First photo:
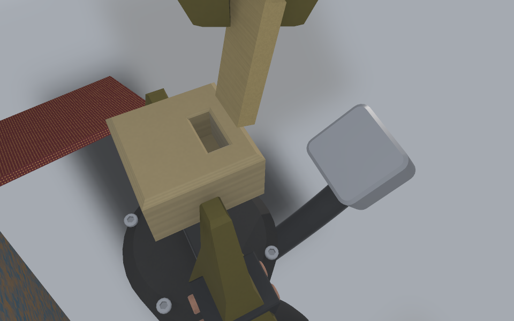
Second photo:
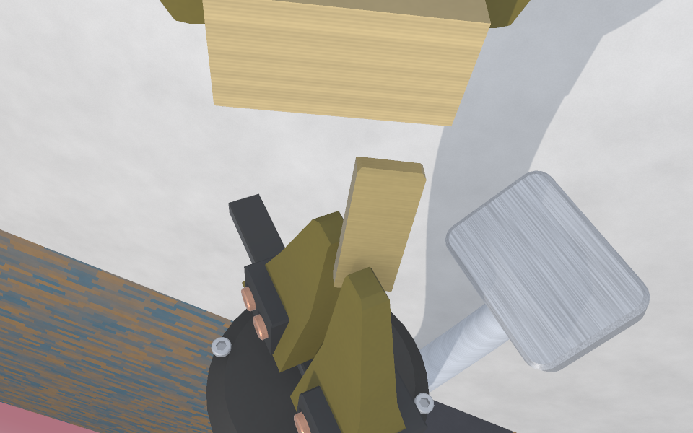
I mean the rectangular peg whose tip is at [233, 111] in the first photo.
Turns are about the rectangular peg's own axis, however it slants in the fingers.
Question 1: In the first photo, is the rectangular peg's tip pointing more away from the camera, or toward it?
Away
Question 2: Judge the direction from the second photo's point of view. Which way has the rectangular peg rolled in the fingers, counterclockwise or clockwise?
Clockwise
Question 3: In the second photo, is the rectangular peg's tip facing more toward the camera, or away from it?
Toward
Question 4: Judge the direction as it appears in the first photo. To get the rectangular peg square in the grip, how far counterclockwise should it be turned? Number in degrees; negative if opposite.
-27.0
